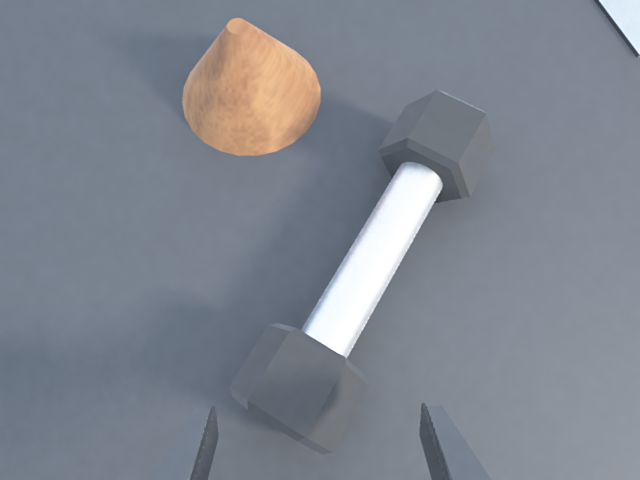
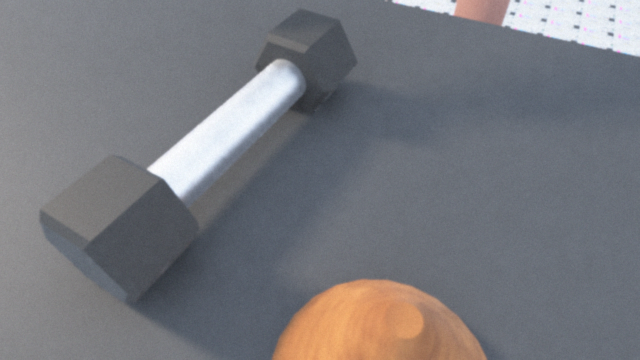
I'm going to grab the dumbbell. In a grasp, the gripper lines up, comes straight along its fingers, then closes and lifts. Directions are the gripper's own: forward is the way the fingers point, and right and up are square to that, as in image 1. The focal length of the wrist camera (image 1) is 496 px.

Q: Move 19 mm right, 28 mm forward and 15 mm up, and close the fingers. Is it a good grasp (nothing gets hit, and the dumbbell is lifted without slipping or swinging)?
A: No

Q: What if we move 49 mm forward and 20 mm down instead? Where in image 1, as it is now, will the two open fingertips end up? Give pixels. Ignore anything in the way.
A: (240, 383) and (396, 381)

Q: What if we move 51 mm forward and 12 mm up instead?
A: (236, 318) and (398, 316)

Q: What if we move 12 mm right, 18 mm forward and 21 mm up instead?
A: (255, 339) and (447, 337)
